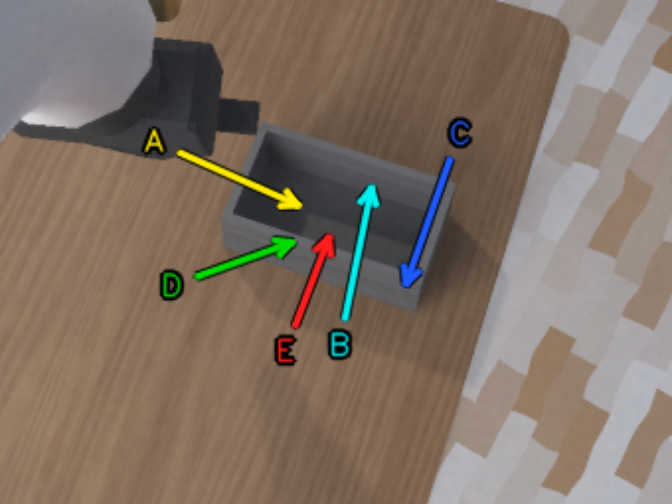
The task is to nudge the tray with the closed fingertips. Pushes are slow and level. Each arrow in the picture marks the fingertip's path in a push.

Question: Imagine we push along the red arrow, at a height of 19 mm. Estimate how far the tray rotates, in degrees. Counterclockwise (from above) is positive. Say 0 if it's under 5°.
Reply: 0
